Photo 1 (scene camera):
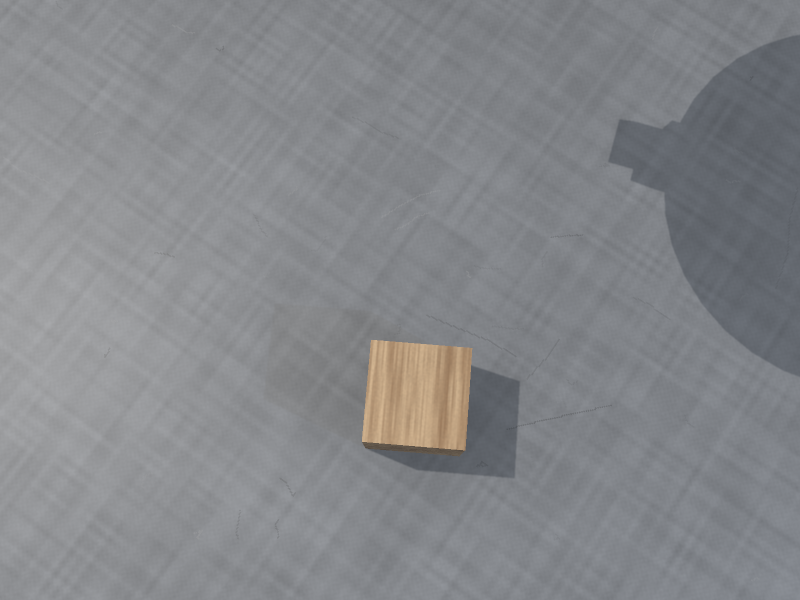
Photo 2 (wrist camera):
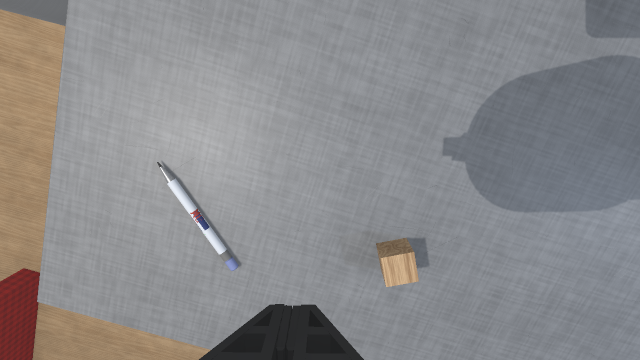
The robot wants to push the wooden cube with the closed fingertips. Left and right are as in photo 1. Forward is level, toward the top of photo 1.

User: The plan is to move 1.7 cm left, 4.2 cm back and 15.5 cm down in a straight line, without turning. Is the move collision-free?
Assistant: Yes
